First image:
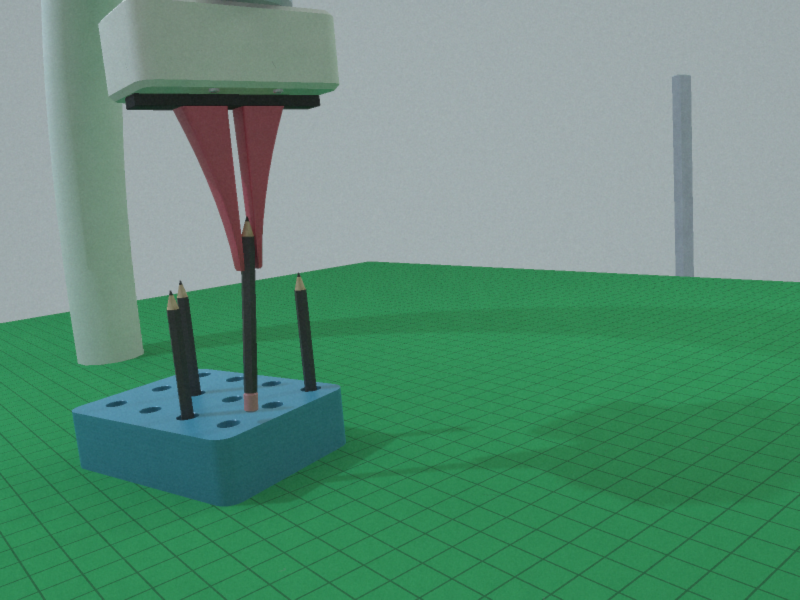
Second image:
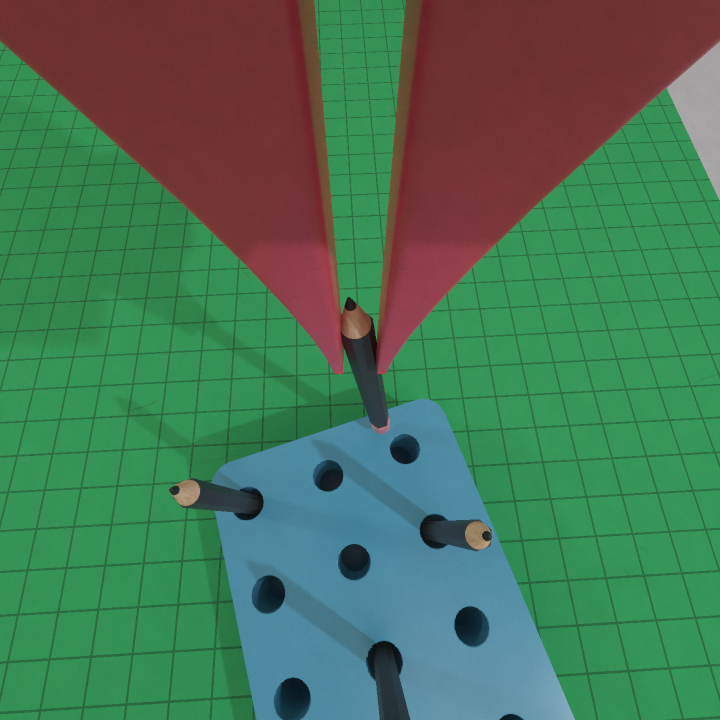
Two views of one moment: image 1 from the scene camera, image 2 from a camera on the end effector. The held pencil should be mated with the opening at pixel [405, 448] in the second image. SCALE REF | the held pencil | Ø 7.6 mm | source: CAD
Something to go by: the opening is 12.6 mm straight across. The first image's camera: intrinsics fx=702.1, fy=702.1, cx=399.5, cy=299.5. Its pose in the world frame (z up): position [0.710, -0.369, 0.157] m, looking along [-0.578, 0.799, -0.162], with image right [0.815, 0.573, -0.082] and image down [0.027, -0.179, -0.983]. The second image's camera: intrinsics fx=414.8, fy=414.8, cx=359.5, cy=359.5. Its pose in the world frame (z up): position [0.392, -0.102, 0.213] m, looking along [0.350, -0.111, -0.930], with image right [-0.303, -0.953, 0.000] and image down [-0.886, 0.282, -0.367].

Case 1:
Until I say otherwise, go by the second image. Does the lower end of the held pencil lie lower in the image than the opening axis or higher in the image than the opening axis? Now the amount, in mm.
8.6 mm higher
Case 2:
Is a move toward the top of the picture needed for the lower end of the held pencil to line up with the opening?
No
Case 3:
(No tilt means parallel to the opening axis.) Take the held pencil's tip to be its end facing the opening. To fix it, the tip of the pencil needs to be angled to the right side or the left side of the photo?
It needs to be angled to the left side.
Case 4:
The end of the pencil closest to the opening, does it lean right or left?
It leans right.
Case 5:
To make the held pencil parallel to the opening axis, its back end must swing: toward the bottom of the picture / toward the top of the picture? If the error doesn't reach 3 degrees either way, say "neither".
neither
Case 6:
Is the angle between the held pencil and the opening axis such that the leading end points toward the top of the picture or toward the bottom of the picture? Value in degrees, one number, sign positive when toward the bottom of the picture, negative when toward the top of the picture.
0.0
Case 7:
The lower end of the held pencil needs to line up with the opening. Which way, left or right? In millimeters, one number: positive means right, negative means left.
+10.2
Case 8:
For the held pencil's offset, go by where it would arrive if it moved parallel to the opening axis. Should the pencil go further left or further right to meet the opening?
right
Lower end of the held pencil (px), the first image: [251, 411]
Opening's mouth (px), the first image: [228, 423]
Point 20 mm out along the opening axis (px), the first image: [224, 388]
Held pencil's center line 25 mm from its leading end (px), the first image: [250, 365]
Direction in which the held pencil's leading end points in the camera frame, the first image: [0.00, 0.99, 0.10]
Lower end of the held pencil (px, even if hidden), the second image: [381, 425]
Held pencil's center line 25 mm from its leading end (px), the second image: [377, 410]
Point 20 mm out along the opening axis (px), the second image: [410, 439]
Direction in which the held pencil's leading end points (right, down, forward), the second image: [0.10, 0.36, 0.93]
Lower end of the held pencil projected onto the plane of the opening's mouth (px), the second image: [380, 428]
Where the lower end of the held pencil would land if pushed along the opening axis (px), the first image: [252, 422]
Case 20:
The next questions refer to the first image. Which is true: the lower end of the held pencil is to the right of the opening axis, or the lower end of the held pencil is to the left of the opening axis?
Right
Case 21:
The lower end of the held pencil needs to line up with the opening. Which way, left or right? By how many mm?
12.7 mm left
